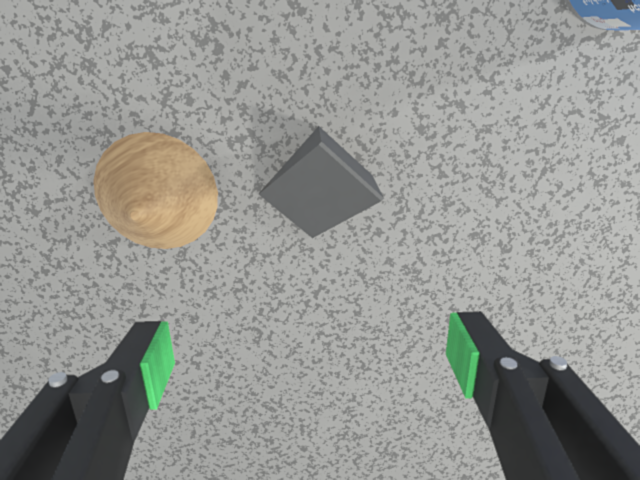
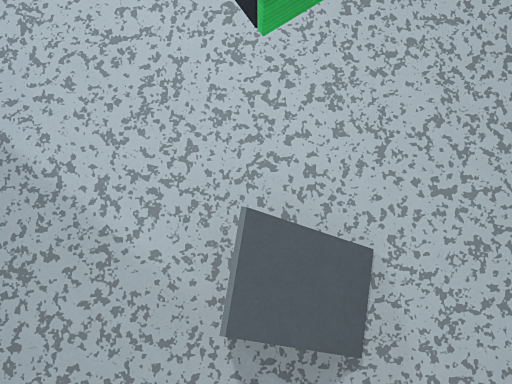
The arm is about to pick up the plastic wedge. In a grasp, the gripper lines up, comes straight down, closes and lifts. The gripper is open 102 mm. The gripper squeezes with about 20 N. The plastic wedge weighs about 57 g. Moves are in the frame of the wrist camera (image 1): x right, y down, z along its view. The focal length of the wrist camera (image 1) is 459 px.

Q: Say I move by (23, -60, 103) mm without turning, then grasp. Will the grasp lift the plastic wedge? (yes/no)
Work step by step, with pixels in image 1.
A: Open fingertips: (267, 202) and (438, 198)
Their height above the table: 17 mm
Way in: clear.
The fingers overlap it by 29 mm from their tips.
They meet a corner or a slope.
That's too steep for friction to hold.
Answer: no

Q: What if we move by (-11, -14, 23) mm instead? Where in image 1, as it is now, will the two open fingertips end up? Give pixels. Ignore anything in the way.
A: (163, 297) and (406, 290)

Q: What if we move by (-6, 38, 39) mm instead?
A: (187, 408) and (411, 400)

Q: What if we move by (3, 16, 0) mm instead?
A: (179, 385) and (454, 376)

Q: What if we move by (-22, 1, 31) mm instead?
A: (143, 328) and (377, 321)
